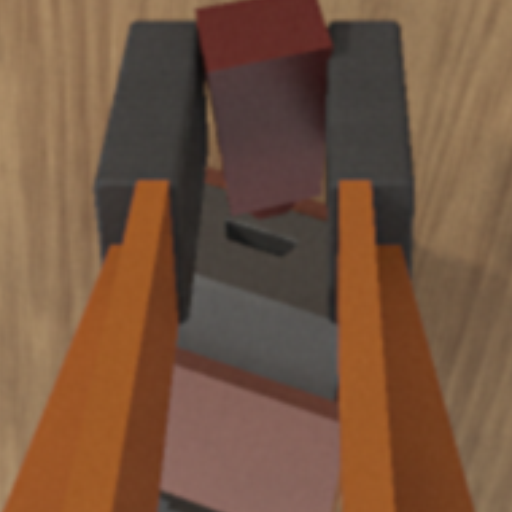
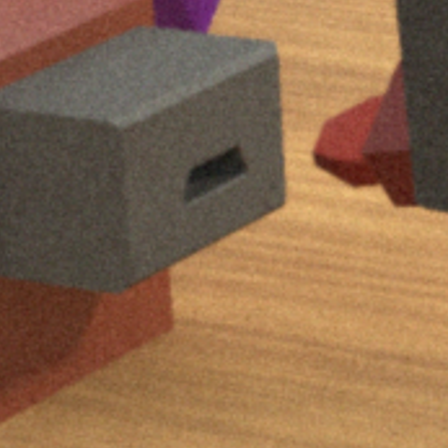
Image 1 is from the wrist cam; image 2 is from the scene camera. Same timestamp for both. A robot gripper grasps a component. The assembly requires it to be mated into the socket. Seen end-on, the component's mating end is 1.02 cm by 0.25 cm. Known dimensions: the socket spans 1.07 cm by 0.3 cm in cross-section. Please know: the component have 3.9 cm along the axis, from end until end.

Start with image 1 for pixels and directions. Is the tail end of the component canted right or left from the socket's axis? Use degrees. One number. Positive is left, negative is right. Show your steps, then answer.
Leading end at (272, 212)
30 mm back along its center line: (265, 76)
If it were straight, that would be at (290, 43)
The difference has a component of 21.8 px left
At about 8.73 px/mm, that's 21.8 / 8.73 = 2.5 mm
Its tail end leans asin(2.5 / 30) = 5° that way, so its leading end points right
So: 5
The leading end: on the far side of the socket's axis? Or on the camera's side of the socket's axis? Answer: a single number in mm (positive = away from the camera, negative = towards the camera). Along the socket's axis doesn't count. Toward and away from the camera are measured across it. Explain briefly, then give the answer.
Image 1: leading end at (272, 212), socket at (258, 238)
Image 2: leading end at (321, 140), socket at (215, 174)
Let g be the gap along the axis, d the offset away from image 1's camera, and s the offset to the right in image 1
s ≈ 1.5 mm
In image 1 it looks 3.4 mm out along the axis: 0.61 g + 0.8 d - 0.01 s = 3.4
In image 2 it looks -4.2 mm across the axis (down is positive): 0.83 d + 0.56 s = -4.2
Solving: g = 13.6 mm, d = -6.1 mm
So: -6.1
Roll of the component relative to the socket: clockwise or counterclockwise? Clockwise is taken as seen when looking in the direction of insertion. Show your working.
Across its leading end, its midline runs from (253, 216) to (291, 207)
Matched to the socket, that would run from (254, 206) to (290, 217)
So it's rolled about 32° counterclockwise
So: Counterclockwise
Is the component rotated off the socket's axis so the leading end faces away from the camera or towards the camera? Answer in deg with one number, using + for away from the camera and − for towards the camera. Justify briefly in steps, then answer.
Leading end at (272, 212)
30 mm back along its center line: (265, 76)
If it were straight, that would be at (290, 43)
The difference has a component of 32.0 px towards the camera
At about 6.35 px/mm, that's 32.0 / 6.35 = 5.0 mm
Its tail end leans asin(5.0 / 30) = 10° that way, so its leading end points away from the camera
So: 10
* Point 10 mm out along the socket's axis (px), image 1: (262, 191)
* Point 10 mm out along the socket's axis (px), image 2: (308, 186)
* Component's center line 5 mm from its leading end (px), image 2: (369, 136)
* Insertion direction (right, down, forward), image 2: [-0.84, -0.12, 0.53]
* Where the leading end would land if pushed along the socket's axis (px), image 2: (194, 125)
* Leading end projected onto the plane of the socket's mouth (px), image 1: (265, 277)
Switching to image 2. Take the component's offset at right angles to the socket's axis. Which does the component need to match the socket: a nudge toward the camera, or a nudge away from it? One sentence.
It needs a nudge away from the camera.
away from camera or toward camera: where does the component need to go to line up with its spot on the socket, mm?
away from camera, 4.6 mm
